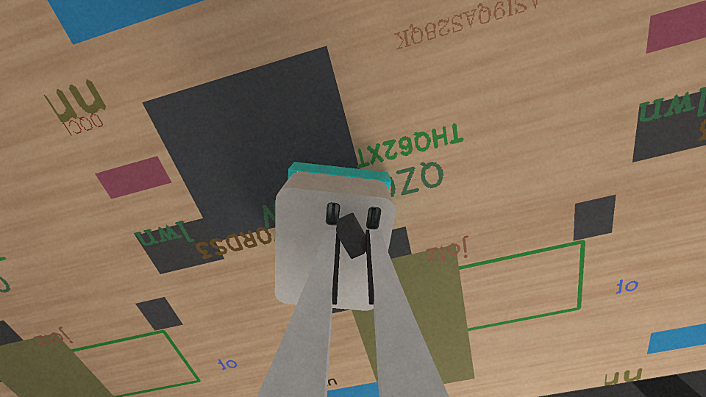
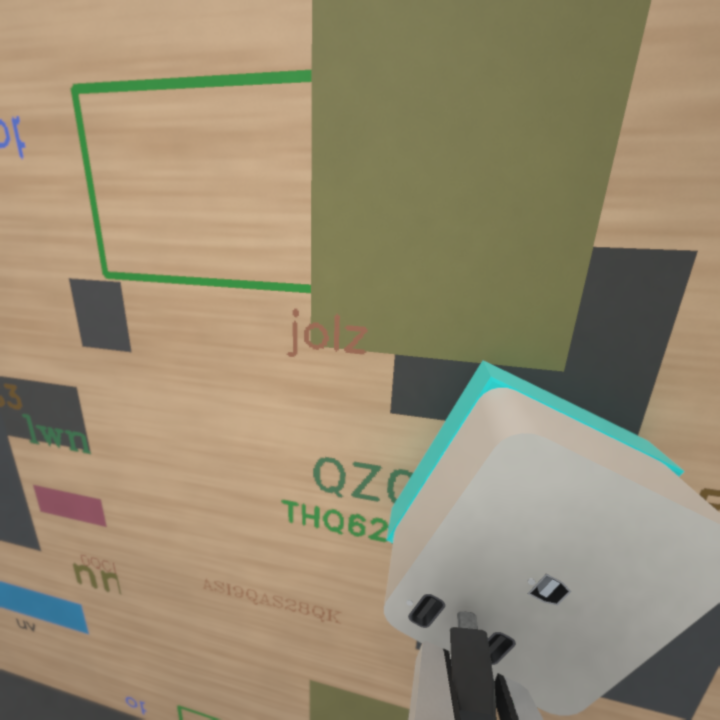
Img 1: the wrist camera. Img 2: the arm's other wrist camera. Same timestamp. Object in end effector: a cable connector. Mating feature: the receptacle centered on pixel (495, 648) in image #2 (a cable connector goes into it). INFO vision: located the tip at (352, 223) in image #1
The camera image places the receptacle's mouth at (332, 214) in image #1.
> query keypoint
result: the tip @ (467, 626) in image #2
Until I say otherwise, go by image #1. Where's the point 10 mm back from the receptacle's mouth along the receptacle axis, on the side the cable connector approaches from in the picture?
(331, 221)

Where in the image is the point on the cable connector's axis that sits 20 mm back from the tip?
(352, 241)

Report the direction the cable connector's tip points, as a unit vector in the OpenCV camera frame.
[0.00, -0.37, 0.93]

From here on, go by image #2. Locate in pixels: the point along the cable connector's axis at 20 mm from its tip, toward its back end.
(475, 707)

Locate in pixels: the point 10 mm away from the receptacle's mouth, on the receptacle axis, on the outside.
(501, 686)

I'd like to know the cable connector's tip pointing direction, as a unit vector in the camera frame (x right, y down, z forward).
[0.21, -0.28, 0.94]

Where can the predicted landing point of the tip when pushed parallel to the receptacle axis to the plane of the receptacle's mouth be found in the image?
(467, 622)

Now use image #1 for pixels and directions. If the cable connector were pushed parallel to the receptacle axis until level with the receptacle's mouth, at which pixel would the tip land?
(352, 222)

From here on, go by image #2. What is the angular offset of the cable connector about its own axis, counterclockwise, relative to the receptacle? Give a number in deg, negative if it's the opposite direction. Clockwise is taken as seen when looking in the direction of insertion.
33.1

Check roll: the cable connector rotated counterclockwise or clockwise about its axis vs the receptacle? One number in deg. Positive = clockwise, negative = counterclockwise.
-33.1

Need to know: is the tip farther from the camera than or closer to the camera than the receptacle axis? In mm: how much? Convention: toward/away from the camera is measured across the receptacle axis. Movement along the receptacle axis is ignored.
Closer, 9.9 mm

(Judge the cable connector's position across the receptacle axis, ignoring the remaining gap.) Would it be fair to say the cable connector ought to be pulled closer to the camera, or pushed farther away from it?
pushed

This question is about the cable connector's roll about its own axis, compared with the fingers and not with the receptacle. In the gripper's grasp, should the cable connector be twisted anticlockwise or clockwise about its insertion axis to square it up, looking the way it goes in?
Clockwise

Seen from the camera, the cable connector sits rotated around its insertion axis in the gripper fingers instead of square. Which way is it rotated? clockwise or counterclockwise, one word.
counterclockwise

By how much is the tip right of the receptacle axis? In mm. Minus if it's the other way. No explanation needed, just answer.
-7.4
